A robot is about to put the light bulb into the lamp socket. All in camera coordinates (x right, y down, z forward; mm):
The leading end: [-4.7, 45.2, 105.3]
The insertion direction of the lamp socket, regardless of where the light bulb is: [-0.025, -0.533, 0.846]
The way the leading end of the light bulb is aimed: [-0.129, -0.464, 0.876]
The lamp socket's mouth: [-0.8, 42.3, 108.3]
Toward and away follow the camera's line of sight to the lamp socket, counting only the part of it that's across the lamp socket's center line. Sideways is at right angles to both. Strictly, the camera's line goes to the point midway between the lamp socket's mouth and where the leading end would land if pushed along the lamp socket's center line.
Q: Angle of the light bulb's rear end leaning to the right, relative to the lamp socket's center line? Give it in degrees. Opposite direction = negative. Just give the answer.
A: 6
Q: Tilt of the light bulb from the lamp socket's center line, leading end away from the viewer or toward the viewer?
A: Away
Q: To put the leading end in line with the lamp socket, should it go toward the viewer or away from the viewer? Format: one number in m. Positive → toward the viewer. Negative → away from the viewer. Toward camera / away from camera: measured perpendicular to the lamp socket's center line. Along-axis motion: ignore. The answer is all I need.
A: 0.0009
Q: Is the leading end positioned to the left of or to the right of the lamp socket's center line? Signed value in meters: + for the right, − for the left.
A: -0.0039
